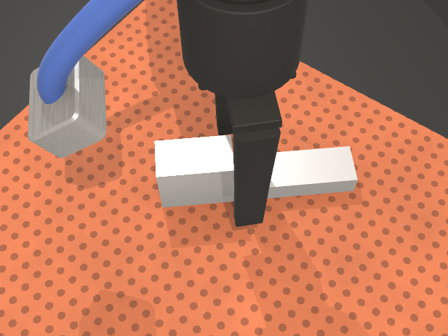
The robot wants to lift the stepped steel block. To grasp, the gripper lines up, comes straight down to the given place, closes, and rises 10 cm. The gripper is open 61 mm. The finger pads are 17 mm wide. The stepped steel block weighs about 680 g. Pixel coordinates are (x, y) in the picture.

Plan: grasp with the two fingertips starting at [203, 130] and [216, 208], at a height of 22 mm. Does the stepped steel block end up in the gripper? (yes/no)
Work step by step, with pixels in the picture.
Way in: clear.
The fingers overlap it by 19 mm from their tips.
Width at the pads: 27 mm
Once gripped, the pads press on it head-on.
Weight: about 680 g
Center of mass: [233, 172], 16 mm horizontally from the middle of where it's gripped
The pads can hold that.
Answer: yes
